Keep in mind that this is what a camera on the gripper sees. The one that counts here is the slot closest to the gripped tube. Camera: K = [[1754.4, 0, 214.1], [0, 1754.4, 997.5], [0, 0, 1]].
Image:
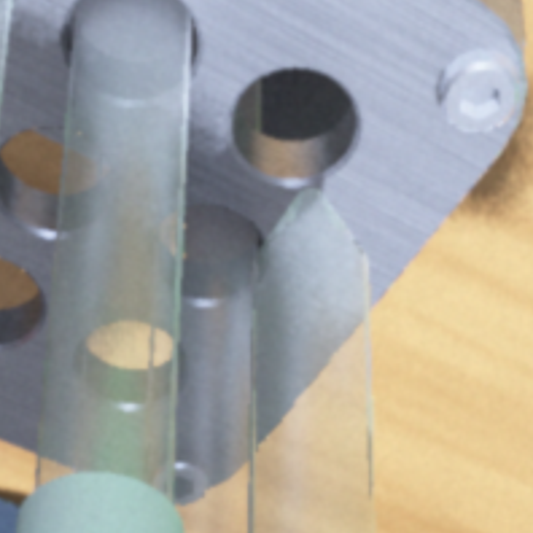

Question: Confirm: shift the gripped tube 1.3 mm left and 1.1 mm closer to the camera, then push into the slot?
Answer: Yes. It's already straight, so go ahead.
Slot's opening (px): (293, 128)
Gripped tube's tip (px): (310, 200)
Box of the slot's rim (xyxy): [231, 72, 356, 182]
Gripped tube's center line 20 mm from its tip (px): (310, 385)
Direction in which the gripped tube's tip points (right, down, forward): [0.02, -0.90, 0.44]
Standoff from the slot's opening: 7.1 mm
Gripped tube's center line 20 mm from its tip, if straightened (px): (310, 385)
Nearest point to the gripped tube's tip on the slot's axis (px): (293, 189)
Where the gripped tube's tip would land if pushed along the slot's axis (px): (310, 140)
